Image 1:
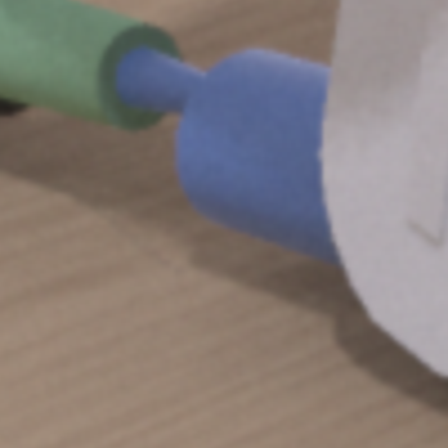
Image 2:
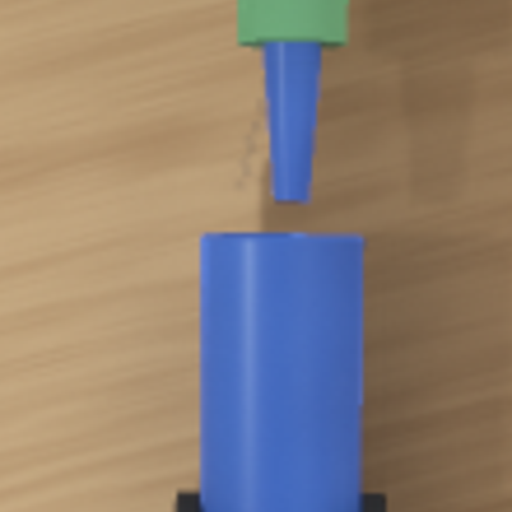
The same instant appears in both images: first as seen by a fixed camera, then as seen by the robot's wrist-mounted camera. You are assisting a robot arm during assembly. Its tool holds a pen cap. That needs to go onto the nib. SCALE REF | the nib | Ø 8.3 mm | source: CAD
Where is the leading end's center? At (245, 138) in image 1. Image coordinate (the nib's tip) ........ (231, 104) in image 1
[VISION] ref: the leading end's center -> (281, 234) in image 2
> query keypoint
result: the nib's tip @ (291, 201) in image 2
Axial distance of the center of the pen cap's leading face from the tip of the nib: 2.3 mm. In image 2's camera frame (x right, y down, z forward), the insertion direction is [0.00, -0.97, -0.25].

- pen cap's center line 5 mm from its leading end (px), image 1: (291, 152)
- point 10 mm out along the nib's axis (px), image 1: (325, 132)
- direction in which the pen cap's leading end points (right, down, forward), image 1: [-0.58, -0.02, 0.81]
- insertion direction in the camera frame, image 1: [-0.58, -0.02, 0.81]
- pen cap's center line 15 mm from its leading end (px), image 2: (281, 443)
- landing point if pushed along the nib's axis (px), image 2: (281, 201)
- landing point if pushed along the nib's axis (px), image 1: (224, 131)

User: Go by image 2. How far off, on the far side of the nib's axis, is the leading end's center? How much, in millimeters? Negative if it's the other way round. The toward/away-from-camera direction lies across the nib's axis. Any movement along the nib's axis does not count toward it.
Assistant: 1.7

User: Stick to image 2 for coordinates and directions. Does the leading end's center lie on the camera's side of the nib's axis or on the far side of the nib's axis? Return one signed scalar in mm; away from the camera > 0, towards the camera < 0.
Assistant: 1.7
